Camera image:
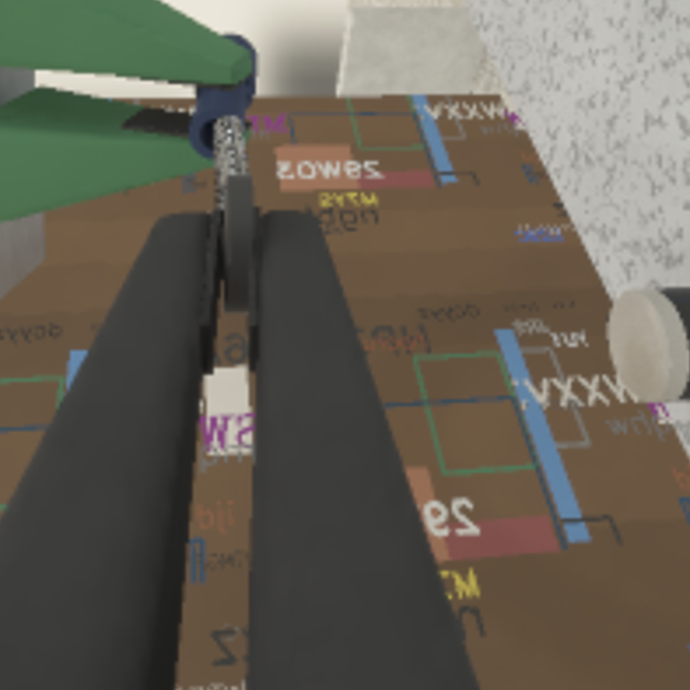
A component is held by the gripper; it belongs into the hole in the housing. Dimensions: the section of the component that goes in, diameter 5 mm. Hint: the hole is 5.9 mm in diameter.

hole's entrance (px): (216, 135)
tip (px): (228, 127)
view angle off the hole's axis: 22°
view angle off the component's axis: 21°
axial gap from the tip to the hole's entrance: 4 mm
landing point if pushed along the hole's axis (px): (229, 118)
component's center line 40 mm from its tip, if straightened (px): (210, 245)

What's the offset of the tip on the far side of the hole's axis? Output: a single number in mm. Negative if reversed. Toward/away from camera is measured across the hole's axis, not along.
-3

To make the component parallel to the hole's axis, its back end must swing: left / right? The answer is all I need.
left

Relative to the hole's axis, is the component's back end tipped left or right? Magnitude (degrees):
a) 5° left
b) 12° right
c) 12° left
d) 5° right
d
